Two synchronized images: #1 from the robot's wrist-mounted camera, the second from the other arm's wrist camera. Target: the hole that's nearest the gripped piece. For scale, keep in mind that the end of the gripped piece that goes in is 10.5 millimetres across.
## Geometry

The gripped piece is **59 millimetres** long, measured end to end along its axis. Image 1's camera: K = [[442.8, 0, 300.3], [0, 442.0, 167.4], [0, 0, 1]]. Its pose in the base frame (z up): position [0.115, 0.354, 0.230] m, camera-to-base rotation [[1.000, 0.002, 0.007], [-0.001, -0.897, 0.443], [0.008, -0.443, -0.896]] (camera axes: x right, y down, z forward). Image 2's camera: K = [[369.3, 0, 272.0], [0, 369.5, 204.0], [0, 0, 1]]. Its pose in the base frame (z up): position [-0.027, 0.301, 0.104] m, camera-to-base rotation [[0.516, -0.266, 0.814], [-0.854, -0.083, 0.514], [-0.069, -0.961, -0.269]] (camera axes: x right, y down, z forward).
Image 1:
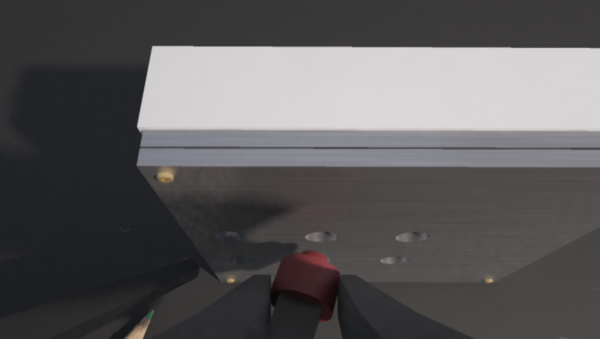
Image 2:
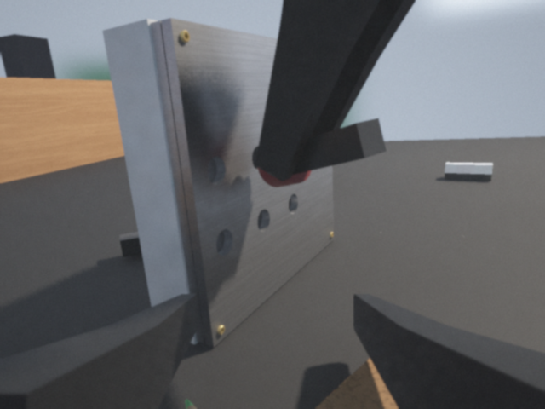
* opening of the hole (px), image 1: (321,237)
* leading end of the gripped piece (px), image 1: (314,258)
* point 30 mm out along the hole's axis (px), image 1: (323,325)
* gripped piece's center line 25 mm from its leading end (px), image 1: (294,324)
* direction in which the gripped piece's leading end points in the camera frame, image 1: [0.27, -0.72, 0.64]
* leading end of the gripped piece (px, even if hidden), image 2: (268,166)
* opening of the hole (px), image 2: (258,157)
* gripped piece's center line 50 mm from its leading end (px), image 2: (351,143)
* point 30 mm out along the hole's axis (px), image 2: (314,159)
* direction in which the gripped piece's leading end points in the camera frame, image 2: [-0.64, 0.09, 0.77]
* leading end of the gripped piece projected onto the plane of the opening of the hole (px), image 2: (256,165)
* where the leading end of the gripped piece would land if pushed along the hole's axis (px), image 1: (313,239)
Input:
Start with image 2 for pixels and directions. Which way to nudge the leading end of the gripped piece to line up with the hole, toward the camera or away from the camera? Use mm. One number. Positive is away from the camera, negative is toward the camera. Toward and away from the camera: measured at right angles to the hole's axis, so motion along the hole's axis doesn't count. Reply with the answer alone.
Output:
2.0
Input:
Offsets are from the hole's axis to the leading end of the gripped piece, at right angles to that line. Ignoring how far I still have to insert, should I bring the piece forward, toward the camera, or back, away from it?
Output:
I should bring it back.
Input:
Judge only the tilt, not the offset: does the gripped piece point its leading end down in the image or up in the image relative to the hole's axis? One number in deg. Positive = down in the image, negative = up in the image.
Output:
11
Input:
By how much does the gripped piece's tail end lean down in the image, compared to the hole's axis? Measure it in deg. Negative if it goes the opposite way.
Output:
-11
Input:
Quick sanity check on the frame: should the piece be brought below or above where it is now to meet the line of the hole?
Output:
Above
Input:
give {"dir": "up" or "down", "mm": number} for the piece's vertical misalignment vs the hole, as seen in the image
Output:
{"dir": "down", "mm": 3.9}
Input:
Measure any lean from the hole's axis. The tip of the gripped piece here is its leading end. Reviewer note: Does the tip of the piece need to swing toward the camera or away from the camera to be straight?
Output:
The tip needs to swing 19° toward the camera.
